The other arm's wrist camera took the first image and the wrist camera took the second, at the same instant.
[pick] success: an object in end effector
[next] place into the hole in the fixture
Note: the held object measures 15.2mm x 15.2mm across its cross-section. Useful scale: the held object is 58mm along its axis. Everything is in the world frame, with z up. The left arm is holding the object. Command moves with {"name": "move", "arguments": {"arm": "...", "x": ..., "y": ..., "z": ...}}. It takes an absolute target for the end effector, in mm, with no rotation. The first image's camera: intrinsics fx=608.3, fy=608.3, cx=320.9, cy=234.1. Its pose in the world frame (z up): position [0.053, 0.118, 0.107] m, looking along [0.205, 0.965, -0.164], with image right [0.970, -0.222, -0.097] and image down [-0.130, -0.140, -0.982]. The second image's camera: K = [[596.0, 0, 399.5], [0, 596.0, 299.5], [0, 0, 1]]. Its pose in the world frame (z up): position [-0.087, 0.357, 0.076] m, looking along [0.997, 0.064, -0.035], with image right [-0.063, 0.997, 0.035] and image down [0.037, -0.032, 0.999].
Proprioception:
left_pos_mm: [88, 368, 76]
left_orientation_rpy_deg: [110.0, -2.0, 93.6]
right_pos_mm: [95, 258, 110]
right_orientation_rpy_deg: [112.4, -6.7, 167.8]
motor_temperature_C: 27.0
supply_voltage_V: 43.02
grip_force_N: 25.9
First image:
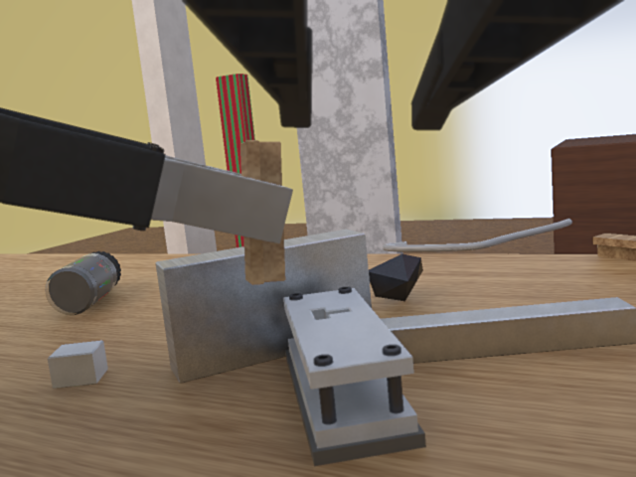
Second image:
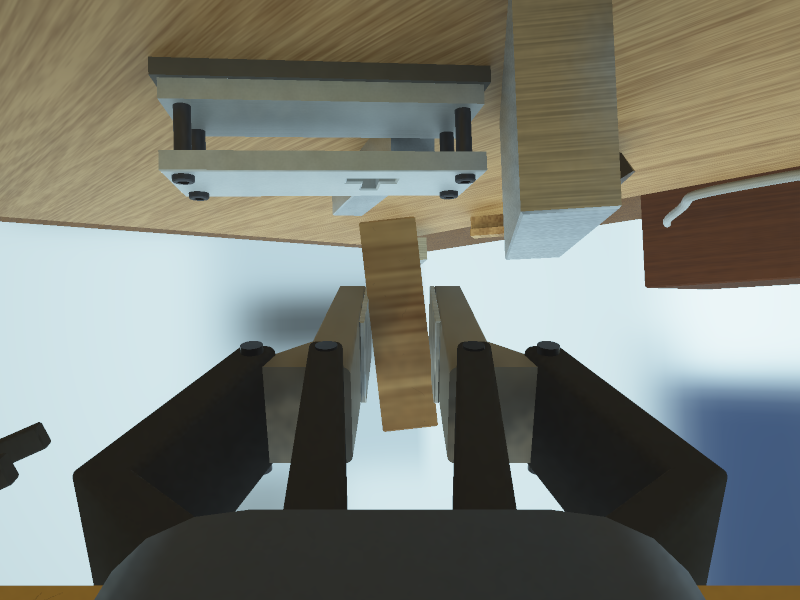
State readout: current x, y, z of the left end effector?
[88, 368, 76]
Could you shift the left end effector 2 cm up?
{"name": "move", "arguments": {"arm": "left", "x": 88, "y": 368, "z": 96}}
